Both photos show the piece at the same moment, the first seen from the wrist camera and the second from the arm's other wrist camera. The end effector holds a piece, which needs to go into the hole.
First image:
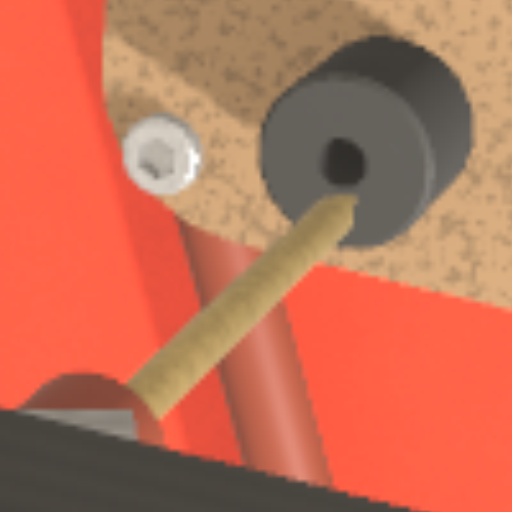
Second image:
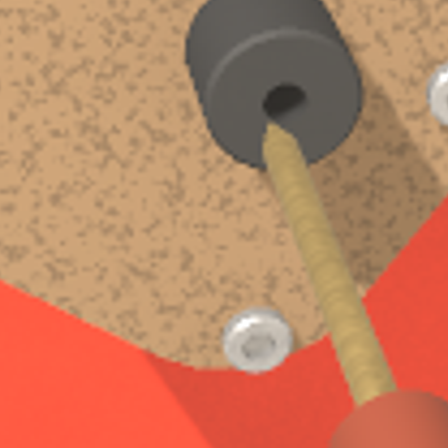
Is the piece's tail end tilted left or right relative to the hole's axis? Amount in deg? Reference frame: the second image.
0°

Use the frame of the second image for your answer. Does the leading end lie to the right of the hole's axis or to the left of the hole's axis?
Left

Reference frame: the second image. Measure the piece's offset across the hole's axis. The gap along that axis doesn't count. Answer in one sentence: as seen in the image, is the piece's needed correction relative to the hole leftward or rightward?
Its needed correction is rightward.

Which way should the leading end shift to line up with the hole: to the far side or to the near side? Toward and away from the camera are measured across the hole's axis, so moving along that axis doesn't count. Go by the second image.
Far side

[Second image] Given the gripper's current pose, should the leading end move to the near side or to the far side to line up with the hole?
Far side
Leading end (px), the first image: [352, 197]
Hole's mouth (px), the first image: [342, 163]
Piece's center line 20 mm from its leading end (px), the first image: [234, 312]
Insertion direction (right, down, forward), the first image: [0.45, -0.20, 0.87]
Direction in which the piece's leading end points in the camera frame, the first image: [0.45, -0.20, 0.87]
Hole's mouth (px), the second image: [285, 103]
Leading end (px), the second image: [270, 124]
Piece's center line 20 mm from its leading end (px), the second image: [328, 274]
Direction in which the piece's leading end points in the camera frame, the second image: [-0.36, -0.46, 0.81]
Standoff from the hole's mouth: 6 mm
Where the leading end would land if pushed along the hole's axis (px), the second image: [256, 88]
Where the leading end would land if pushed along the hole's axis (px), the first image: [381, 169]

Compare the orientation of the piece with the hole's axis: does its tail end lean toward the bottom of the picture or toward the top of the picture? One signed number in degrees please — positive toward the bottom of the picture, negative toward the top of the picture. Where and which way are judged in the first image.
0
